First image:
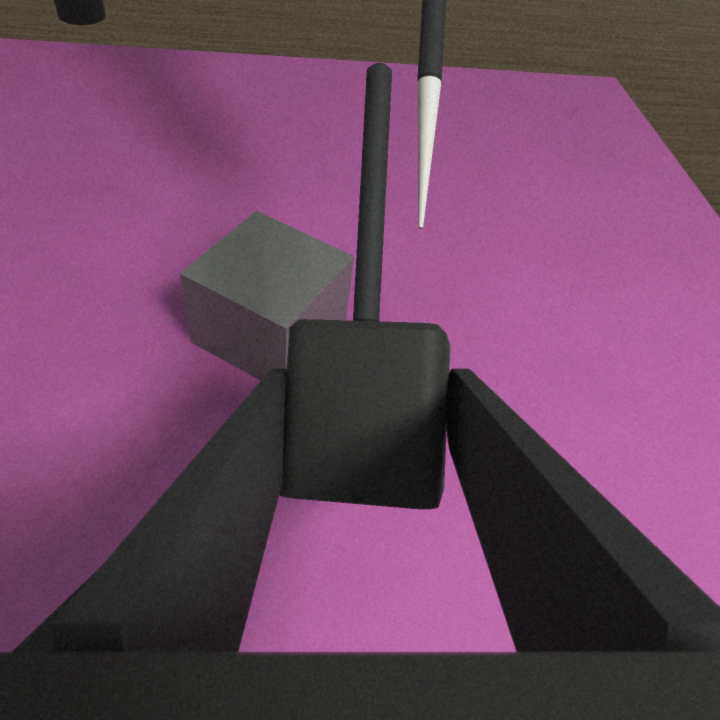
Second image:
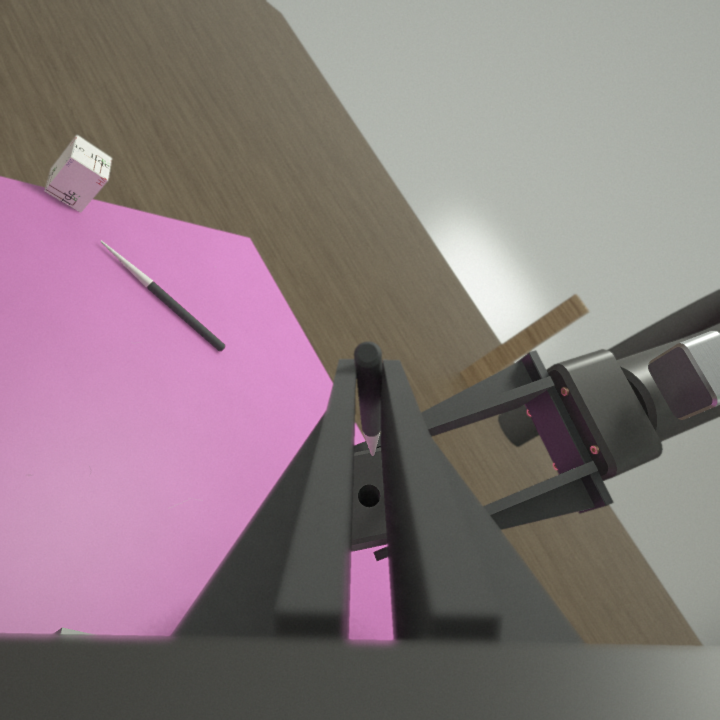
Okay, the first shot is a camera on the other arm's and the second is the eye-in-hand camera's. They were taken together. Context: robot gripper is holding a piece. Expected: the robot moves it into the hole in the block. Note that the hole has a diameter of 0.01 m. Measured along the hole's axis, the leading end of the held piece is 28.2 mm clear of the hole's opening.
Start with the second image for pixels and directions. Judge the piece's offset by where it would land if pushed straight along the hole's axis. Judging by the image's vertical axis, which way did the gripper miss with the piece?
Up

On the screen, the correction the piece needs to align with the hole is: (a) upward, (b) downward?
(b) downward

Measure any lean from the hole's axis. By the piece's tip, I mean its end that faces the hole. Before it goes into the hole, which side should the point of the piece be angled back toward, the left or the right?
It should be angled back toward the left.

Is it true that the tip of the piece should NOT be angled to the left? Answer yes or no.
no
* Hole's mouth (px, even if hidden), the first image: (373, 330)
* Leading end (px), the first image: (420, 227)
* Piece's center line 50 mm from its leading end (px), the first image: (431, 55)
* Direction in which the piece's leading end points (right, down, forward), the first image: [-0.07, 0.99, -0.10]
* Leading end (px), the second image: (372, 454)
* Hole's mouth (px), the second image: (369, 495)
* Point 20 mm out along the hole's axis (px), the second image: (370, 488)
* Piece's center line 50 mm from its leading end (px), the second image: (371, 421)
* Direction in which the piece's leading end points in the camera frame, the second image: [0.03, 0.36, 0.93]
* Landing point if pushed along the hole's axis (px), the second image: (371, 467)
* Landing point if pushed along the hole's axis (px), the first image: (415, 330)

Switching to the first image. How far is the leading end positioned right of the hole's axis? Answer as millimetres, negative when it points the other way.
12
